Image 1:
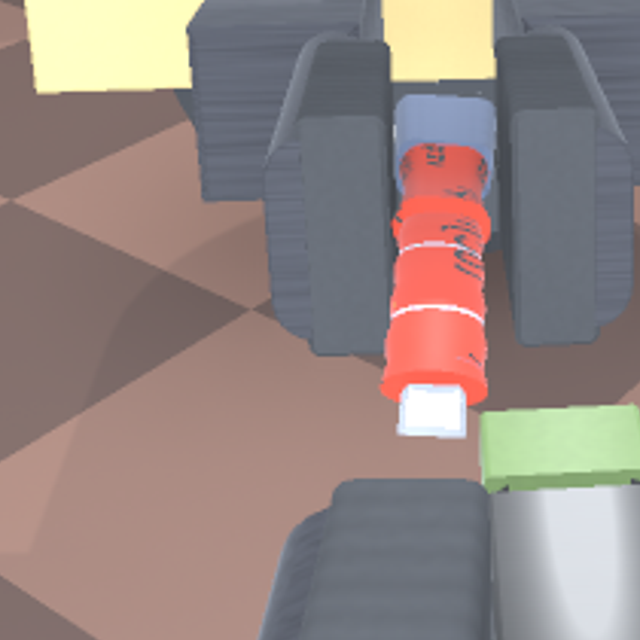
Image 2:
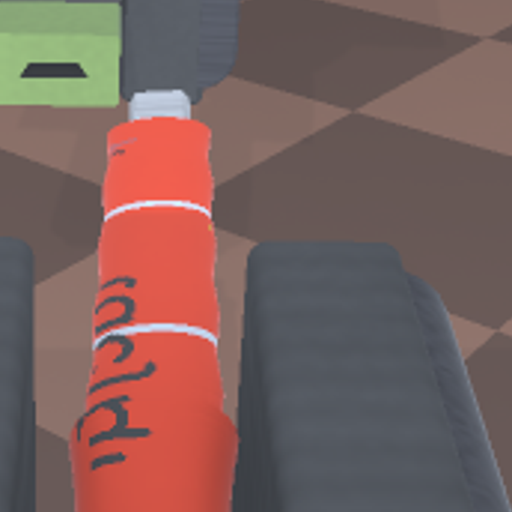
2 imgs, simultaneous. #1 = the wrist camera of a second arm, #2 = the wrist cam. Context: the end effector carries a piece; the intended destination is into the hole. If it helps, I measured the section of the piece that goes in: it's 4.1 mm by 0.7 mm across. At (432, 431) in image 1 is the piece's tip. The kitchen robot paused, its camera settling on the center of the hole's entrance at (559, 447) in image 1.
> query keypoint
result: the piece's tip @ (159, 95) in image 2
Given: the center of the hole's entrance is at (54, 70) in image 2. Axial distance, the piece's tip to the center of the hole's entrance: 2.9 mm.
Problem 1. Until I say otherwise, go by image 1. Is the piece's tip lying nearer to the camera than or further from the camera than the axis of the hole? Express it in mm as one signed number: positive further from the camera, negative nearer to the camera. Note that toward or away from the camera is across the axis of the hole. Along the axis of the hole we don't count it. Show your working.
Image 1: leading end at (432, 431), hole at (559, 447)
Image 2: leading end at (159, 95), hole at (54, 70)
Let g be the gap along the axis, d the offset away from image 1's camera, and s the offset to the right in image 1
s ≈ -7.4 mm
In image 1 it looks 2.1 mm out along the axis: 0.58 g - 0.82 d - 0.06 s = 2.1
In image 2 it looks 0.9 mm out along the axis: 0.41 g + 0.91 d + 0.05 s = 0.9
Solving: g = 2.9 mm, d = 0.1 mm
Answer: 0.1
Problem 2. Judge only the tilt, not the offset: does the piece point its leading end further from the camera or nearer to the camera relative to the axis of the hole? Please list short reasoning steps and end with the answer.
Leading end at (432, 431)
50 mm back along its center line: (444, 159)
If it were straight, that would be at (427, 120)
The difference has a component of 39.9 px further from the camera
At about 10.05 px/mm, that's 39.9 / 10.05 = 4.0 mm
Its back end leans asin(4.0 / 50) = 5° that way, so its leading end points nearer to the camera
Answer: nearer
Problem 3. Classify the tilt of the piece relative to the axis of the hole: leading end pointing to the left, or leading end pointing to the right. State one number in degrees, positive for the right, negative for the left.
-1
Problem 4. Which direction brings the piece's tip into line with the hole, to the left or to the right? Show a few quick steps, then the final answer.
Leading end at (432, 431), hole at (559, 447)
Gap along the axis ≈ 2.9 mm
Pushed straight in, it lands at (432, 460)
Its miss has a component of 127.5 px to the left
Scale that way ≈ 17.16 px/mm
Offset = 127.5 / 17.16 = 7.4 mm
Answer: right
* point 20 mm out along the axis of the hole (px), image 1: (534, 284)
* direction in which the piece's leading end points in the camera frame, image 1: [0.06, 0.34, -0.94]
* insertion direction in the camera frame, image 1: [0.09, 0.41, -0.91]
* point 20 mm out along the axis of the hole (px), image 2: (37, 212)
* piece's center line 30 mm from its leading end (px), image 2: (154, 395)
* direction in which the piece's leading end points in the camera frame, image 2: [0.03, -0.38, 0.93]
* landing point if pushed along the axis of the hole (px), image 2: (158, 77)
